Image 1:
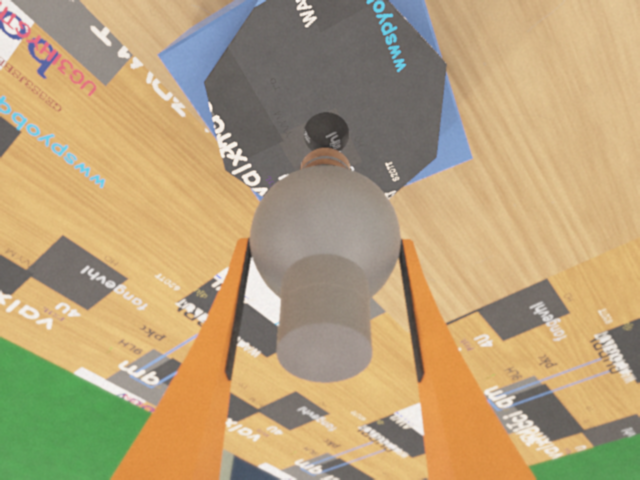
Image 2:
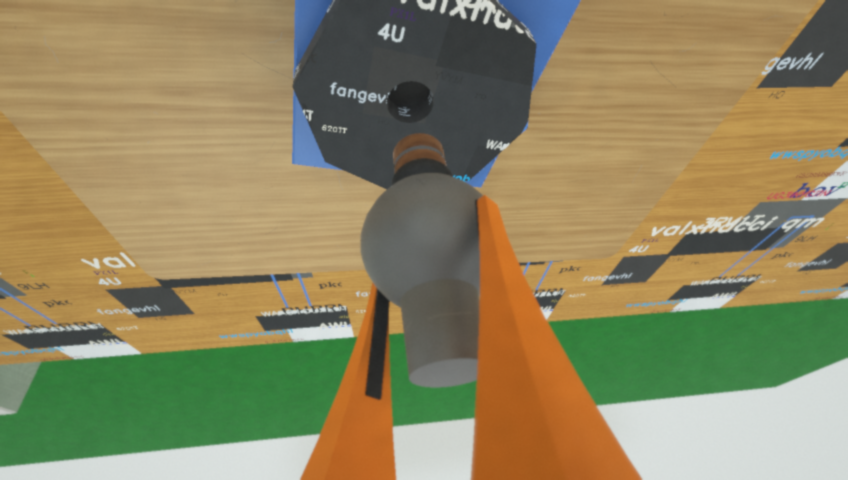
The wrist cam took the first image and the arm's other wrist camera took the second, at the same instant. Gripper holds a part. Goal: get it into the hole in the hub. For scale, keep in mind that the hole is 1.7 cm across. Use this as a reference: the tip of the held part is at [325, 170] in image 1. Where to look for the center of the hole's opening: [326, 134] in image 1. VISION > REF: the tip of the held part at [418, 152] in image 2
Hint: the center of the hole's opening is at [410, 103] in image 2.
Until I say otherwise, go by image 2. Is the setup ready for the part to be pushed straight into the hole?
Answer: Yes. It's lined up and straight, so push it straight in.
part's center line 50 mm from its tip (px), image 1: [324, 278]
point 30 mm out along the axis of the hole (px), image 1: [326, 174]
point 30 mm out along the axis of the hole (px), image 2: [418, 159]
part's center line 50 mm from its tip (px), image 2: [438, 290]
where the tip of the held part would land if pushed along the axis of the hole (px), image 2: [410, 102]
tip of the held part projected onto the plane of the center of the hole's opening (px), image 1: [325, 134]
